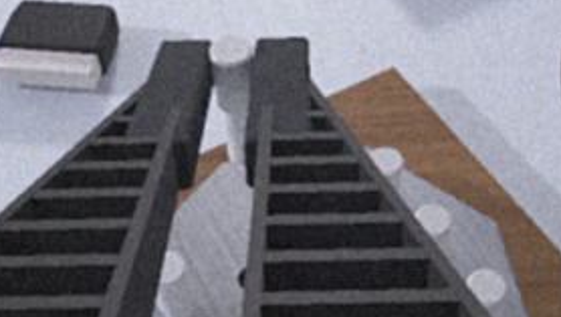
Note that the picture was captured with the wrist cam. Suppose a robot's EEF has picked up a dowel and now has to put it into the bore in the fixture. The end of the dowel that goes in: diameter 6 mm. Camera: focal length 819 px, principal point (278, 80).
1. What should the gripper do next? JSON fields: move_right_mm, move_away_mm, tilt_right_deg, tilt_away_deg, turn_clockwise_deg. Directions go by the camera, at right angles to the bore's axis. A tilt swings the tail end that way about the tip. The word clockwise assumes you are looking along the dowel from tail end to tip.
{"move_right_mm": -1.6, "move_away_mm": -10.5, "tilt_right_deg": 0, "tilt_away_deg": 1, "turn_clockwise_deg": 0}

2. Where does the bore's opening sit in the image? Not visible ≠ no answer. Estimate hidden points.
(250, 278)

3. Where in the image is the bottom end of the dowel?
(243, 155)

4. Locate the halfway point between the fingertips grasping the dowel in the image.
(235, 58)

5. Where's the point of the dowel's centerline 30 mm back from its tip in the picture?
(232, 60)

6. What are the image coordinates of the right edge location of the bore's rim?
(264, 276)

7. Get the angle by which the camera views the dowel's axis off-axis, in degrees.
36°

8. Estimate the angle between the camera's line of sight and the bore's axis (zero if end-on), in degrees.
29°

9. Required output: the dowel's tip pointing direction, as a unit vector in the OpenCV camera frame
[0.03, 0.66, 0.75]

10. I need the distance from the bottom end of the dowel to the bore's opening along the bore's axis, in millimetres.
34 mm

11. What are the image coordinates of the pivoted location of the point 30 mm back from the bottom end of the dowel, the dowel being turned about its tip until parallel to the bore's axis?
(231, 58)

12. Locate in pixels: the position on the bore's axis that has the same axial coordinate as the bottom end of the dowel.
(240, 197)

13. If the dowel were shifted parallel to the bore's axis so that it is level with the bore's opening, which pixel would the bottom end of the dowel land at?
(252, 239)
